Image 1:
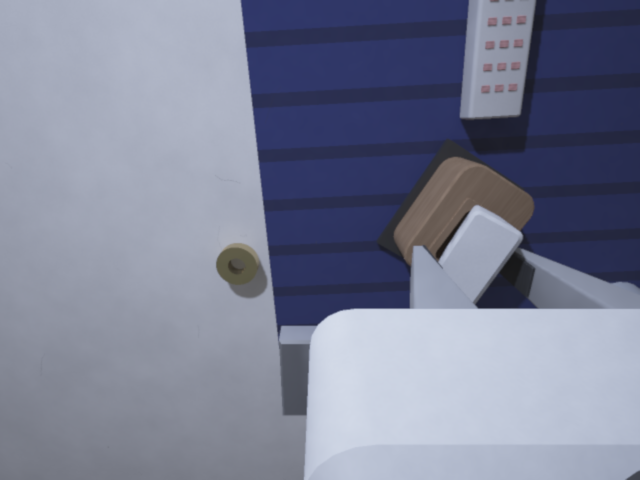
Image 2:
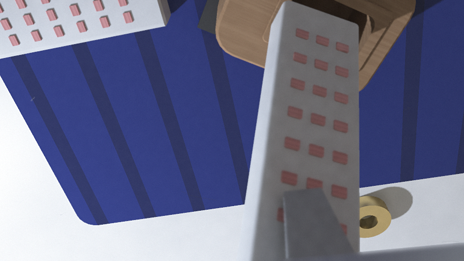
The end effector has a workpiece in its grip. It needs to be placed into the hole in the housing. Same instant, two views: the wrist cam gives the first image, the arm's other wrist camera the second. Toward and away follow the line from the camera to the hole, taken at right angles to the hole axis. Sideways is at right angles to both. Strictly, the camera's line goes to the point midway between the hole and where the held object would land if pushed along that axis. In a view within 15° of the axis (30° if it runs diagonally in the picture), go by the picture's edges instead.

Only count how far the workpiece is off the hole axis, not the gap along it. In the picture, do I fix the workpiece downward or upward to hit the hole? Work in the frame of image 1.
Fix it downward in the picture.
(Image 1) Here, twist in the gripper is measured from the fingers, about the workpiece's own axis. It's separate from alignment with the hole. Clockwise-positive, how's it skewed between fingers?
+29°
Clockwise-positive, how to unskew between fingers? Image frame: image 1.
-29°
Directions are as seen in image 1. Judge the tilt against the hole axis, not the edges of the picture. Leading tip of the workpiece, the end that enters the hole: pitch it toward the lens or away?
Toward the lens
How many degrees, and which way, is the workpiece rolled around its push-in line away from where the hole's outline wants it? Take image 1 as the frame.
4° counterclockwise.
